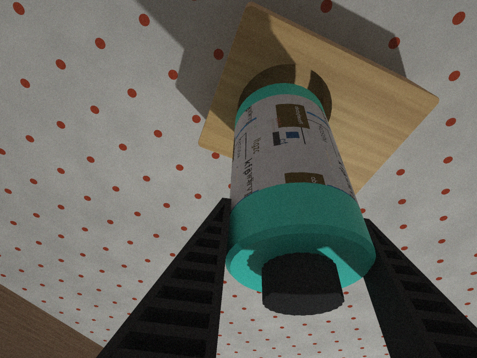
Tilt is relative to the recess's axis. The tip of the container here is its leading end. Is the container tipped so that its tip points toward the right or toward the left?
Its tip points toward the right.

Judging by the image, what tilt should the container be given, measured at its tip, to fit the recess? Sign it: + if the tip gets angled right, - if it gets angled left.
-2°

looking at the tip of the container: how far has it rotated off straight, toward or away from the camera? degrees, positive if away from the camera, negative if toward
-9°

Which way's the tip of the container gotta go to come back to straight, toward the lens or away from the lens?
Away

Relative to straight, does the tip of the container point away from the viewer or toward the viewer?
toward

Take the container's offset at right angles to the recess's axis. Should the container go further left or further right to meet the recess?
right

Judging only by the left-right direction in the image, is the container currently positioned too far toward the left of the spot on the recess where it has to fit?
Yes

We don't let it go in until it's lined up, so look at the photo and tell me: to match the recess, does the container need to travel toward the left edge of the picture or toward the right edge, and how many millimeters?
Toward the right edge, 4.4 mm

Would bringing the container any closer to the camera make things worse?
No

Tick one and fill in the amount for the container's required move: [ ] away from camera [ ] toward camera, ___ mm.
Toward camera, 2.8 mm

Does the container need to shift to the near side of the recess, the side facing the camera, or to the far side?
near
